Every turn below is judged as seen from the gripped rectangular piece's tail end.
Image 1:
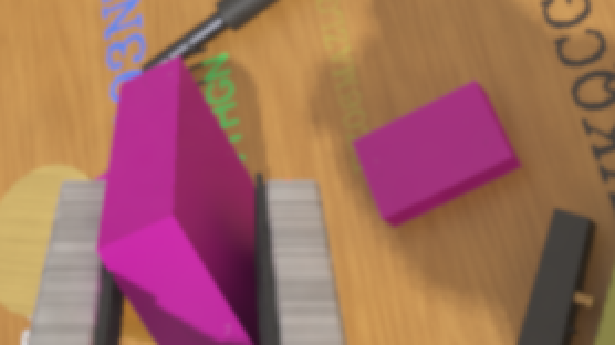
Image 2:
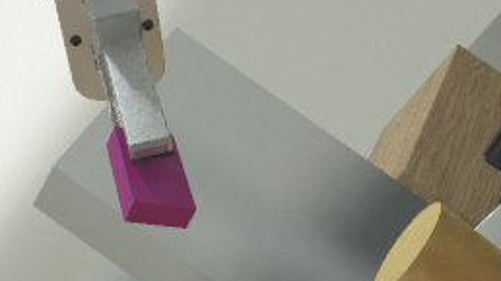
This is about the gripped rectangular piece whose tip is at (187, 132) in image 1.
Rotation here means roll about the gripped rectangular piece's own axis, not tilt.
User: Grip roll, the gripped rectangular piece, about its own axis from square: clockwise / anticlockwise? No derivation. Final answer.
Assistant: anticlockwise

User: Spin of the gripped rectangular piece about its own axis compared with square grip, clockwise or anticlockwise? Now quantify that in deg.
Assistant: anticlockwise, 27.8°

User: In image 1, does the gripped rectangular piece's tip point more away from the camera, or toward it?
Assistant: away
